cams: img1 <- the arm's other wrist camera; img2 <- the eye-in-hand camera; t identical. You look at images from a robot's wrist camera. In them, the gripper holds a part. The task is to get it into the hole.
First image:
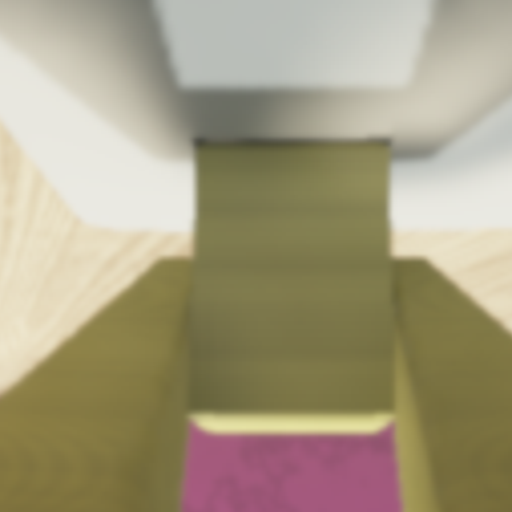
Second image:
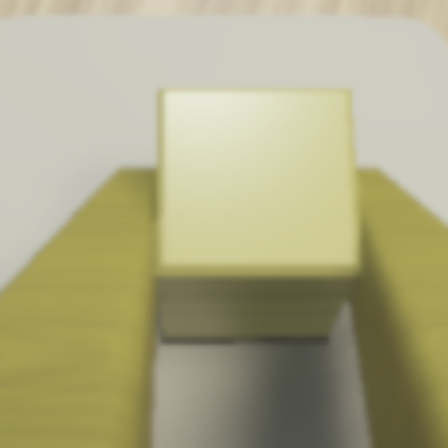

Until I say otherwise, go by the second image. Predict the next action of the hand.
It's lined up and straight, so guide it straight in.
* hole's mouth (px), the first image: [291, 164]
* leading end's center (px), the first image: [292, 166]
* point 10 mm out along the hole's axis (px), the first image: [291, 257]
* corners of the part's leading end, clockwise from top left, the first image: [202, 142], [381, 142], [369, 187], [214, 187]
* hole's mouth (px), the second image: [244, 262]
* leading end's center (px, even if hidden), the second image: [244, 260]
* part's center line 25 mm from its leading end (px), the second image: [256, 184]
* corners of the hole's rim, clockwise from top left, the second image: [162, 184], [323, 185], [330, 343], [160, 343]
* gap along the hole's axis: 0.2 mm
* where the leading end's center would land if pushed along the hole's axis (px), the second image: [244, 261]
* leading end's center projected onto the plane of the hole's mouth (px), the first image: [292, 165]
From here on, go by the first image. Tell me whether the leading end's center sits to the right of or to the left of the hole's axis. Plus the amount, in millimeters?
right, 0.1 mm
